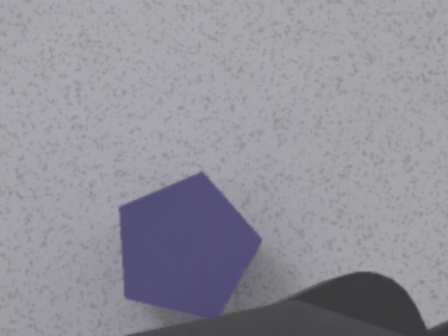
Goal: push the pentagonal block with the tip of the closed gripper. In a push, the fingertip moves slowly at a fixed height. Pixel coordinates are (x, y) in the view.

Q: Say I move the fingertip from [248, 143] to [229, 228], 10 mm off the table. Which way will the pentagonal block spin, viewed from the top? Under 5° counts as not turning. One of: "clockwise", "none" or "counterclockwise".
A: clockwise
